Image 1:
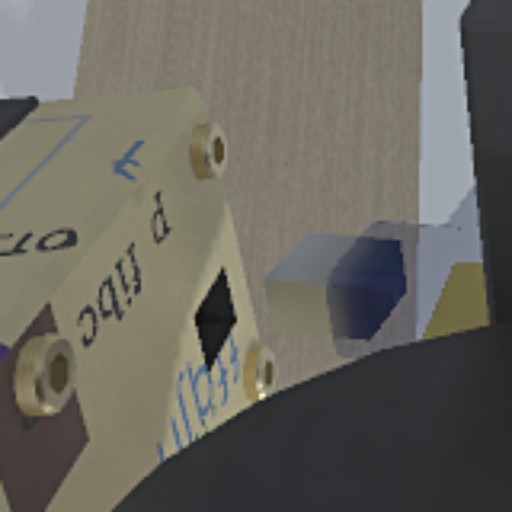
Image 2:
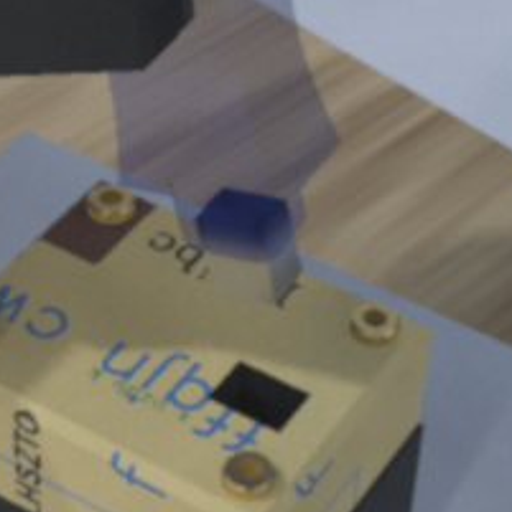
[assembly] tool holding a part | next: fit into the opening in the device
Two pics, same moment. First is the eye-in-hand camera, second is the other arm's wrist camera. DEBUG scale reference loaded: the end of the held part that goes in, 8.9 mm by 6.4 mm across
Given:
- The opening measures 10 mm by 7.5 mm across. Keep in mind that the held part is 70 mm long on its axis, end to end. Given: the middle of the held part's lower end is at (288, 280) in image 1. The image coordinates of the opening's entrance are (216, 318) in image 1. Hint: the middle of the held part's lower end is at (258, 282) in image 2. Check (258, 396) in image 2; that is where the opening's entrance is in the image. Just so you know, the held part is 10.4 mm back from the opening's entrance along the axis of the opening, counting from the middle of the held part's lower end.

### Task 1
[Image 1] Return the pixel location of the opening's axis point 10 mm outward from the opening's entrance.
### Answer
(308, 308)
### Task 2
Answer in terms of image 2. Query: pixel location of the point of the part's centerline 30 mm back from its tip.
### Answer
(207, 73)
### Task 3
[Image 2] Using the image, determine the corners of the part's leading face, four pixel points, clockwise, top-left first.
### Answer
(241, 260), (301, 273), (275, 305), (215, 291)
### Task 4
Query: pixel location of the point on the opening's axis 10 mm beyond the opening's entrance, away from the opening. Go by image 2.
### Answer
(263, 335)
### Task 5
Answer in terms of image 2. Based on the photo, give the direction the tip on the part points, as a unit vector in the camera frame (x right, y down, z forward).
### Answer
[0.21, 0.83, 0.51]
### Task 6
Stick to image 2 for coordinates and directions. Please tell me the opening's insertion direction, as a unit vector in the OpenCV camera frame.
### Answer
[-0.03, 0.80, 0.60]
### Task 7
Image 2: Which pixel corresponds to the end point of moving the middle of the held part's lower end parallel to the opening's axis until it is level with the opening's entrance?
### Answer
(253, 345)
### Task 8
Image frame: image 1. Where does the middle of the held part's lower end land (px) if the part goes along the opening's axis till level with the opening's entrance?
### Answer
(187, 290)
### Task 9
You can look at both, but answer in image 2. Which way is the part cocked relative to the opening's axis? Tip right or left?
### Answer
Right
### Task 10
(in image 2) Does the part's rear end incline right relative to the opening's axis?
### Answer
No
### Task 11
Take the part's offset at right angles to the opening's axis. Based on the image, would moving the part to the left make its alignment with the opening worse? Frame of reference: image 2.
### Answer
Yes
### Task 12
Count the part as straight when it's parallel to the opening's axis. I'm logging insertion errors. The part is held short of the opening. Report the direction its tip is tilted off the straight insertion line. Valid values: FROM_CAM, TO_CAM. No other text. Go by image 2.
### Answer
TO_CAM
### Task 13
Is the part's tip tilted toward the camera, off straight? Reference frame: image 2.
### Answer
Yes.
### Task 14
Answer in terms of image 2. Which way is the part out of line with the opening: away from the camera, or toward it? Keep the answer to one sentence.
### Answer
It is out of line away from the camera.
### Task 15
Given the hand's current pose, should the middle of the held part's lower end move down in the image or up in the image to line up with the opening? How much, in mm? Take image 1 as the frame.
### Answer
Down, 3.2 mm
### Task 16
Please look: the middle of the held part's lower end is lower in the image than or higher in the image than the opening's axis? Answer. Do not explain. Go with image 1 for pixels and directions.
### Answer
Higher
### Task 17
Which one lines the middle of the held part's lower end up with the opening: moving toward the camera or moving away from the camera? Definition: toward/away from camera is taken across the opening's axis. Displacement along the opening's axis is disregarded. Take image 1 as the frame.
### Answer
Away
